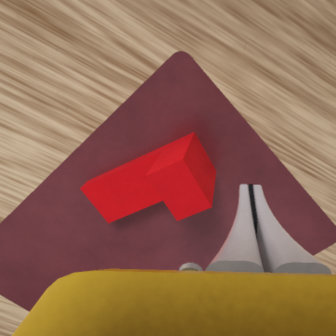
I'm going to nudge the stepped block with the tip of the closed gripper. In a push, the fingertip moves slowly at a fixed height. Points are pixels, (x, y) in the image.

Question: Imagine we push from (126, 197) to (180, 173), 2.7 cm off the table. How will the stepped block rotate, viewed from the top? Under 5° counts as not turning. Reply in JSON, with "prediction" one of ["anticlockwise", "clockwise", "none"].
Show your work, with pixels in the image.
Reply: In the image, it goes mostly right.
The center of mass is at (163, 178). Projected to the push's height, it's at (161, 182).
The push's line passes through the center of mass.
Pushing right, through the center of mass, slides it with almost no turn.
Answer: {"prediction": "none"}
